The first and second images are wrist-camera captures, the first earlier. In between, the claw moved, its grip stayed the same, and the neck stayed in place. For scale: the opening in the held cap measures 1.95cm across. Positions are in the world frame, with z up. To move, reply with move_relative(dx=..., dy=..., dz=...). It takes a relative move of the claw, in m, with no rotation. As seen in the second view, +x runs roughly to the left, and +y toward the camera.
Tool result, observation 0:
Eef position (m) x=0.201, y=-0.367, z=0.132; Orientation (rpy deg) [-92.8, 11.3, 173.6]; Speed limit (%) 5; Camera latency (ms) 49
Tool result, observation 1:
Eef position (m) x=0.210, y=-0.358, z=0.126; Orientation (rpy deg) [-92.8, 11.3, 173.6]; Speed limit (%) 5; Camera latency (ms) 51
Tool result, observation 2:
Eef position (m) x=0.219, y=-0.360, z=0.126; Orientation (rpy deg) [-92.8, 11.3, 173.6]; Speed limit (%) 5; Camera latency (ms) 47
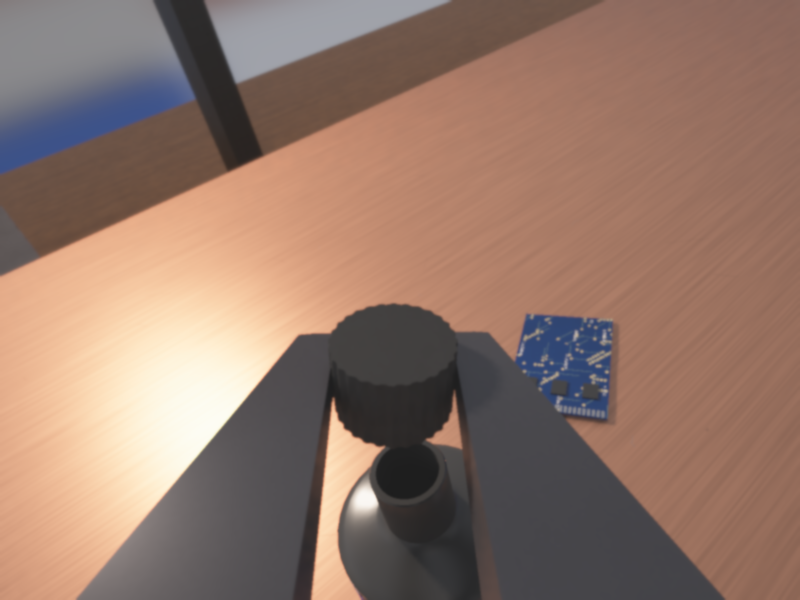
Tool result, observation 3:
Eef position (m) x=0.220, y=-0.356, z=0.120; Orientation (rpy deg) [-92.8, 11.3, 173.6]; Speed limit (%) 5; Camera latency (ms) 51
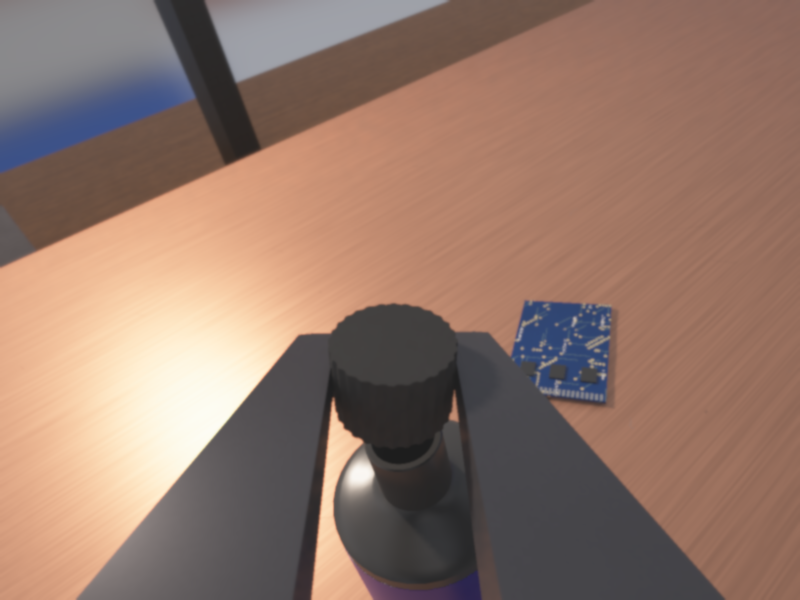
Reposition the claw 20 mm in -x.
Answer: move_relative(dx=-0.020, dy=0.000, dz=0.000)
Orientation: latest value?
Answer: [-92.8, 11.3, 173.6]
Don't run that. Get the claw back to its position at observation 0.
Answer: move_relative(dx=-0.019, dy=-0.011, dz=0.012)
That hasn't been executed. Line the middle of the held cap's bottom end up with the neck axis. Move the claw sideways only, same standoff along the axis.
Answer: move_relative(dx=0.000, dy=0.000, dz=0.000)
